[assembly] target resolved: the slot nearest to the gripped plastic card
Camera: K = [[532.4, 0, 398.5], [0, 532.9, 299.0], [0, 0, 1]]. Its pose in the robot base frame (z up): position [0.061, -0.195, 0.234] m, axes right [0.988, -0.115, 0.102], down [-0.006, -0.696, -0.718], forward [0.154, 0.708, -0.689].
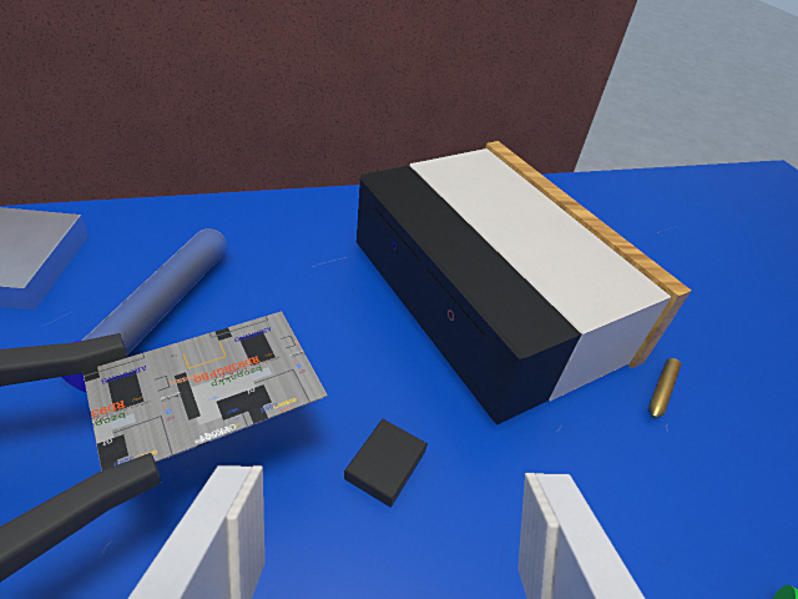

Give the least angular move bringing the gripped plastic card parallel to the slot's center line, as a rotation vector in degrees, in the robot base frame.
[0, 0, 0]

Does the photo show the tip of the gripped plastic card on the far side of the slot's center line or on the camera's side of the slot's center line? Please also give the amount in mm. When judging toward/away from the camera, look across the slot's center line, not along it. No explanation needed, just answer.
0.0 mm

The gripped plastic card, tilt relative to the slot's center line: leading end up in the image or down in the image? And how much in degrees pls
Up, 0.1°

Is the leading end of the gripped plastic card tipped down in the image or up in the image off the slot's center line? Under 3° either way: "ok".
ok

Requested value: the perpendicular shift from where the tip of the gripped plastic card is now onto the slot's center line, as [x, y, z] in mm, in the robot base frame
[0.0, 0.0, 0.0]

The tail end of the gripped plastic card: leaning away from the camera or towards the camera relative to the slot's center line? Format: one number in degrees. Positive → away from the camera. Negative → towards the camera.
0.3
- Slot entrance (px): [454, 300]
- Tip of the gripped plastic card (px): [303, 351]
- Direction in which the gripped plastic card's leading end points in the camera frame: [0.87, -0.28, 0.41]
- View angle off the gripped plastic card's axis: 77.0°
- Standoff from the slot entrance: 82.8 mm
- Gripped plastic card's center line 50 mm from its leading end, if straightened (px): [188, 389]
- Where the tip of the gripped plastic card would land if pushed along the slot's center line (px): [454, 300]
